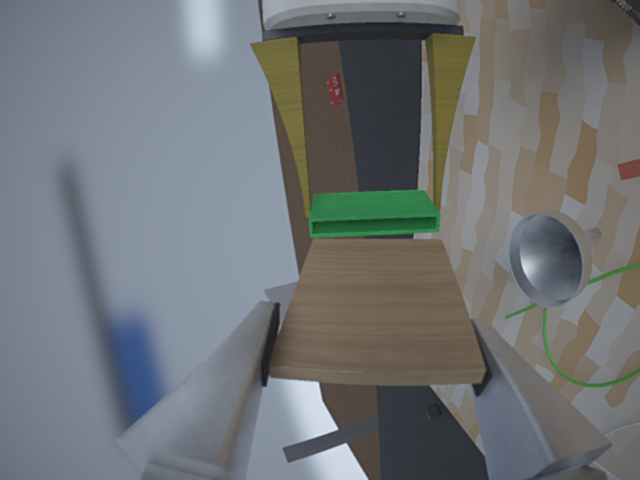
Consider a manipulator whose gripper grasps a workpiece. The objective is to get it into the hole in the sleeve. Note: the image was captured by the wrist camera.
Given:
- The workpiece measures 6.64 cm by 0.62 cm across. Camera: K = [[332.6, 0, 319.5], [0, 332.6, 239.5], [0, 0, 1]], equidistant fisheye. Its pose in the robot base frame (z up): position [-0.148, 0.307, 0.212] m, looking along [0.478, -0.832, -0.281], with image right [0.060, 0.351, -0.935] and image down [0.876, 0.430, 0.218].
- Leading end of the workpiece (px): [377, 244]
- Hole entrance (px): [375, 225]
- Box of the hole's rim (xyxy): [312, 217, 437, 234]
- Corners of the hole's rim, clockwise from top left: [312, 222], [437, 217], [436, 229], [313, 234]
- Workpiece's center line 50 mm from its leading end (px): [377, 303]
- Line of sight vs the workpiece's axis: 27°
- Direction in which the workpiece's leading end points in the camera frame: [0.15, -0.45, 0.88]
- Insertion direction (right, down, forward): [0.05, -0.48, 0.88]
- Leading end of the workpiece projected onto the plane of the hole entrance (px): [375, 234]
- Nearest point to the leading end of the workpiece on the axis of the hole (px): [377, 235]
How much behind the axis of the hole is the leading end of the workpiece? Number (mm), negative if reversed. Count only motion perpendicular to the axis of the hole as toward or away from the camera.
+5.1
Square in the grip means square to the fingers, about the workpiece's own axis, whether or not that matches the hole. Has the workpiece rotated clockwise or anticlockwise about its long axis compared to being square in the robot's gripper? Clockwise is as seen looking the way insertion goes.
Anticlockwise
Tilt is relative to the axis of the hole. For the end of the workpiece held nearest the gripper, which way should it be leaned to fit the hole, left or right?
right
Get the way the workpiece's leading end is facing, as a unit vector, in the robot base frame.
[0.04, -0.87, -0.48]
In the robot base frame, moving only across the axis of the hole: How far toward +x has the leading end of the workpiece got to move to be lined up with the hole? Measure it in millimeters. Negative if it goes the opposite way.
-5.2
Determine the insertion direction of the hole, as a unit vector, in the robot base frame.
[0.00, -0.92, -0.40]
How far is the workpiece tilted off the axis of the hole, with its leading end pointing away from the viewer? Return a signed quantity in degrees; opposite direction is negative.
+3
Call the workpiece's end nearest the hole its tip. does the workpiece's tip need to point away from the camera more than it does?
no
